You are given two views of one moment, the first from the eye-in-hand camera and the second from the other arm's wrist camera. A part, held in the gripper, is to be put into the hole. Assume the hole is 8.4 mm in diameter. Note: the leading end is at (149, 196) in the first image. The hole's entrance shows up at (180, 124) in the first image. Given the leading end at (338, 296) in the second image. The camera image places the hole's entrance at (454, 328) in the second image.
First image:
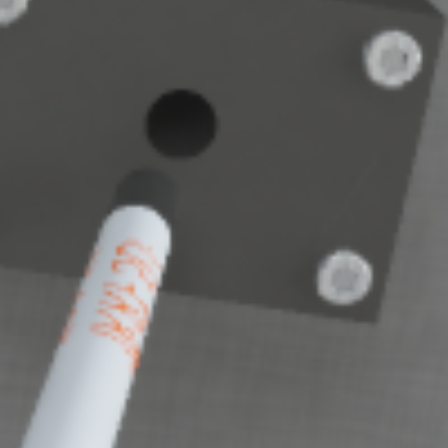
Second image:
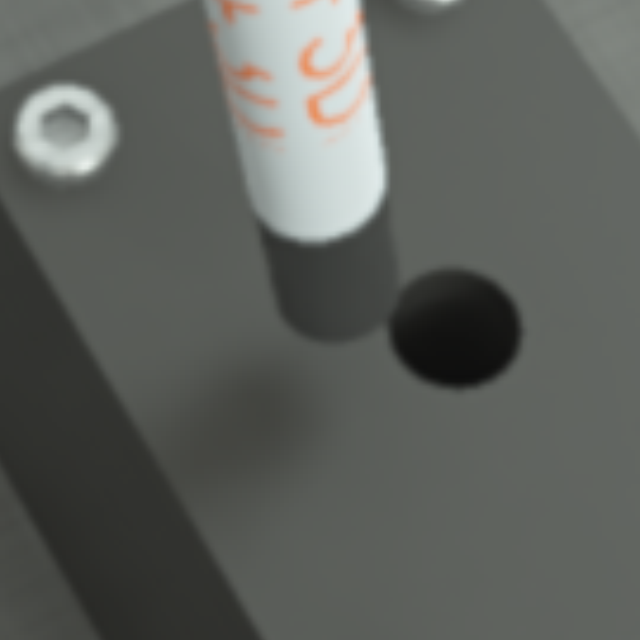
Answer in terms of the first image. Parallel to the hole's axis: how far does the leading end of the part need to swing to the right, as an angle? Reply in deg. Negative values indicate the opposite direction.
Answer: -11
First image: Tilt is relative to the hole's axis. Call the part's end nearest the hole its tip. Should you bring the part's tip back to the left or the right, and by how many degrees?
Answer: The left, 11°
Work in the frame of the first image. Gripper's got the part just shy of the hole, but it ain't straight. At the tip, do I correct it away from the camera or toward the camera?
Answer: Away
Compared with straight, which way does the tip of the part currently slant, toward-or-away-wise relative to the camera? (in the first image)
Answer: Toward the camera
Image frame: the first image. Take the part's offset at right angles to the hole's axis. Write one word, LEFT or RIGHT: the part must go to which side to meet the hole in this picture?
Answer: RIGHT
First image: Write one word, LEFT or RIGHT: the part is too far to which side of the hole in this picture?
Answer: LEFT
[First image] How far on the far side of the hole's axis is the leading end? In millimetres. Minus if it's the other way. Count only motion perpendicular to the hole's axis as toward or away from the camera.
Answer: 6
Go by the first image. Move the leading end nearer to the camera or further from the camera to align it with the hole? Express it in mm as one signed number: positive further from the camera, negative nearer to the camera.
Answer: -6
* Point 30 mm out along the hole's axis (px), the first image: (202, 198)
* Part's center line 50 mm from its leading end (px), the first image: (85, 392)
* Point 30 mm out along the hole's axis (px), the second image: (521, 82)
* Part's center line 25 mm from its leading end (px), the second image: (292, 54)
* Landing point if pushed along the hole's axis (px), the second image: (330, 343)
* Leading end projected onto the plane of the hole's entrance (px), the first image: (146, 180)
